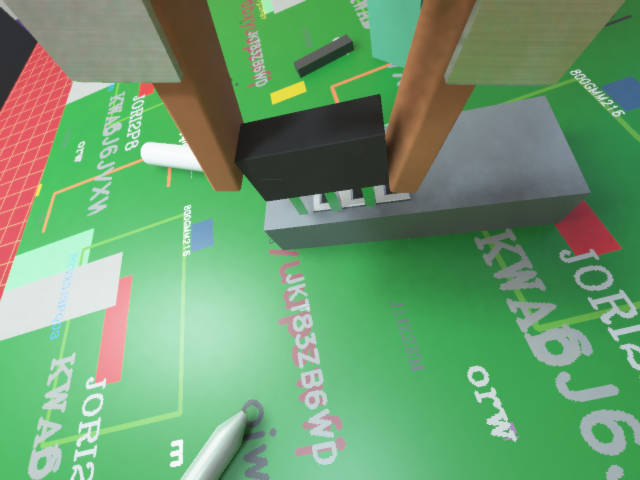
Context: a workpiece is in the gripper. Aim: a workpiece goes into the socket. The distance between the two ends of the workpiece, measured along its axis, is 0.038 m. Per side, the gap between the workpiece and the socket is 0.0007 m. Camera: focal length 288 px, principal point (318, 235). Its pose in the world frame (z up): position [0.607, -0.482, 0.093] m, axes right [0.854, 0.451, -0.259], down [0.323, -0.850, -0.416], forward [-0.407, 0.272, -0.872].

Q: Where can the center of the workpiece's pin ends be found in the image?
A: (336, 206)
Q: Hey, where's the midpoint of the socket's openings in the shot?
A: (359, 191)
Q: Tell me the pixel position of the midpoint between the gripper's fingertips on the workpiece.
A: (315, 162)
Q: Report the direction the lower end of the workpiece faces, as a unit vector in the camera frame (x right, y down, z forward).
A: [0.26, 0.42, 0.87]
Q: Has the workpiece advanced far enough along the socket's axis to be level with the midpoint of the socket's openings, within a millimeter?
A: no
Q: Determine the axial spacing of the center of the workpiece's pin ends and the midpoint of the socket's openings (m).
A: 0.0030 m
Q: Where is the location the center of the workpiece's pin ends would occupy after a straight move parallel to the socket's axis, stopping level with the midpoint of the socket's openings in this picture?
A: (338, 210)
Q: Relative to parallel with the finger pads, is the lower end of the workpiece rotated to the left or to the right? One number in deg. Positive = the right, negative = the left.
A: 15
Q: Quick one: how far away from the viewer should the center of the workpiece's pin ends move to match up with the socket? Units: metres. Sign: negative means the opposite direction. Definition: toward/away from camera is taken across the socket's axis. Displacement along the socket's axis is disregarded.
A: 0.0050
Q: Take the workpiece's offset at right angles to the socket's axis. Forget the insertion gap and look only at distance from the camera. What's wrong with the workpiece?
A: Too close to the camera.
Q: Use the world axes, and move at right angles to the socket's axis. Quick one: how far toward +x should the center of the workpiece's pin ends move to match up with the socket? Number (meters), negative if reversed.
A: 0.0039
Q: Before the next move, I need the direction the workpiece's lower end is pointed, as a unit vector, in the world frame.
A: [0.00, 0.00, -1.00]
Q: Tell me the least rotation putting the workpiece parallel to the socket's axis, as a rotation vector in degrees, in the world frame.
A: [0, 0, 0]
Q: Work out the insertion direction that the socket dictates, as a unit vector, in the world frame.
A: [0.00, 0.00, -1.00]
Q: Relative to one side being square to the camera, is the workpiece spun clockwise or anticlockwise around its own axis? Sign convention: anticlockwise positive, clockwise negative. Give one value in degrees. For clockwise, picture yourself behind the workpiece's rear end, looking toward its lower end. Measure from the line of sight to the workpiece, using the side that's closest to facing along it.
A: -18
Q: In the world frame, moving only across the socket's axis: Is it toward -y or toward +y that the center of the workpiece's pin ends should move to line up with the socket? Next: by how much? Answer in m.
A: +y, 0.0098 m
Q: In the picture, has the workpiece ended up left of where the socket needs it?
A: Yes
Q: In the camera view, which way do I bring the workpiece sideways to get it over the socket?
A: To the right
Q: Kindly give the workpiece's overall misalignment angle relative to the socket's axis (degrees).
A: 0 deg
